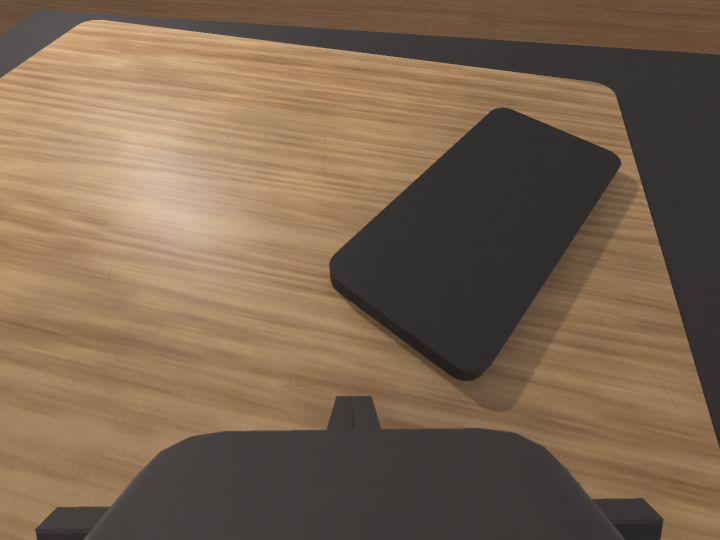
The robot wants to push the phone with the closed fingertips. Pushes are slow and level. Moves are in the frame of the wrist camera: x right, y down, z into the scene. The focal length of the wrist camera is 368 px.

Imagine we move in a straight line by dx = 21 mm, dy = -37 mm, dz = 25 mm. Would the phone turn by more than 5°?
No

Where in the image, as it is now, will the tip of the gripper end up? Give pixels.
(409, 294)
